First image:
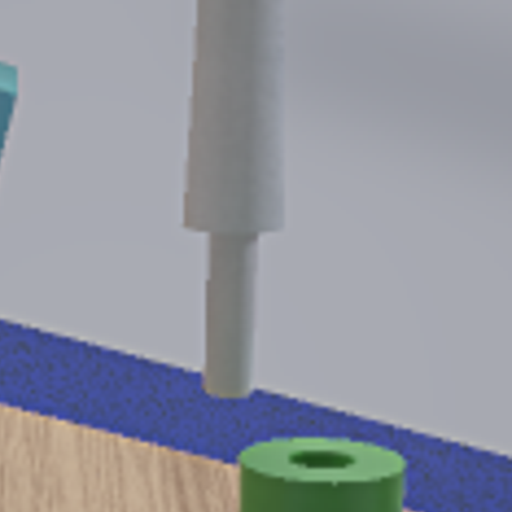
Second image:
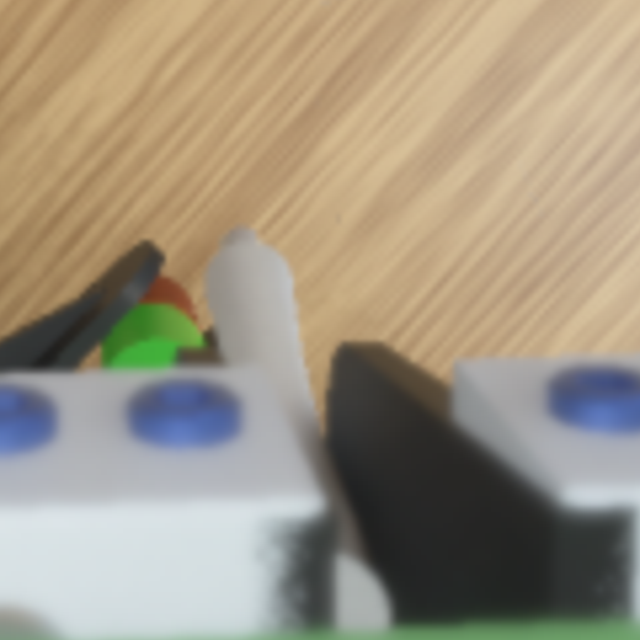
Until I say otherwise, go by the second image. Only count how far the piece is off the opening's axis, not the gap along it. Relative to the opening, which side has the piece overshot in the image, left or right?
Right

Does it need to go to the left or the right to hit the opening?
left

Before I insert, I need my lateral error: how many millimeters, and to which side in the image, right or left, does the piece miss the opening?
12 mm, right

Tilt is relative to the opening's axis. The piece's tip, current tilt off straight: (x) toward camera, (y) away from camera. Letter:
x

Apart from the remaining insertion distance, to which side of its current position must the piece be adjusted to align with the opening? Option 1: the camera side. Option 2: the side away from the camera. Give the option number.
2

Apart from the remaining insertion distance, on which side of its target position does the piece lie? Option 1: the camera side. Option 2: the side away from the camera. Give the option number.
1

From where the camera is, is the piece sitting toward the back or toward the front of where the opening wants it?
front

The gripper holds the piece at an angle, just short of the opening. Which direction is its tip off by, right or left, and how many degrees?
Right, 3 degrees

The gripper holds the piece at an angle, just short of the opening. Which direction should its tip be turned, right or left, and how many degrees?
Left, 3 degrees
